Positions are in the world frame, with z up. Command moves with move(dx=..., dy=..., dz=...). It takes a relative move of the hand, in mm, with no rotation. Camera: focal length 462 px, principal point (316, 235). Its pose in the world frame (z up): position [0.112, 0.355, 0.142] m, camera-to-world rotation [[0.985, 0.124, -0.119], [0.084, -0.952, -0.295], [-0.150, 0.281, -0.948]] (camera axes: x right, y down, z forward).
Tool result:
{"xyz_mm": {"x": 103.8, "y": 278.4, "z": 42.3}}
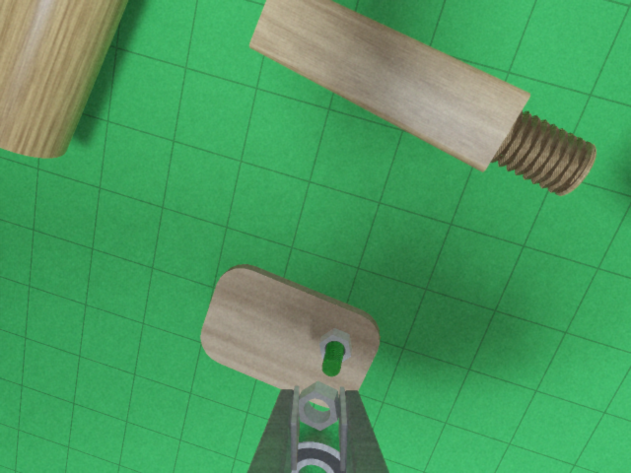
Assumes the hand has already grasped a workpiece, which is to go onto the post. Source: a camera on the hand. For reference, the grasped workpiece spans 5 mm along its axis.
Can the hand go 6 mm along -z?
move(dx=0.0, dy=0.0, dz=-6.0)

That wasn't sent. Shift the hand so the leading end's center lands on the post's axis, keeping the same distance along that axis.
move(dx=0.4, dy=-3.9, dz=0.0)
